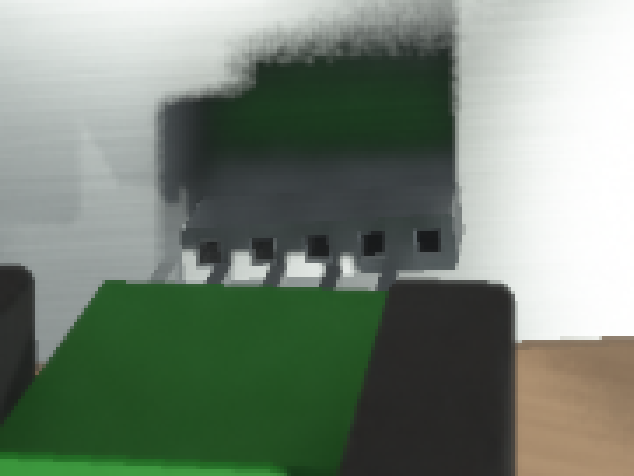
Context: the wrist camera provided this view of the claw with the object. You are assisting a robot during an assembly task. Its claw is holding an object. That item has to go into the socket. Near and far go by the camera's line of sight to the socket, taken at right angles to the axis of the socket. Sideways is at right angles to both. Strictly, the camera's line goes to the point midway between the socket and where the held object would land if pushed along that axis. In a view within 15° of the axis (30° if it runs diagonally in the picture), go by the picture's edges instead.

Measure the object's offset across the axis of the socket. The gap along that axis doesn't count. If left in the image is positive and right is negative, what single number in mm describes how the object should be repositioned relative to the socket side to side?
-2.3 mm

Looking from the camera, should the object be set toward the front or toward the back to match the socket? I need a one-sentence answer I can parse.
It should be set toward the front.

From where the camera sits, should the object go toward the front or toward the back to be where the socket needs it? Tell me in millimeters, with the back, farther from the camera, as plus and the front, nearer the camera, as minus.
-3.0 mm

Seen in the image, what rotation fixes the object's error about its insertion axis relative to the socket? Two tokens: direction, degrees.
anticlockwise 4.8

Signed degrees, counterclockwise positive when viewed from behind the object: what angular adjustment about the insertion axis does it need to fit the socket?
+4.8

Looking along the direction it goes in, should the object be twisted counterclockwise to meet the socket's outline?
Yes.
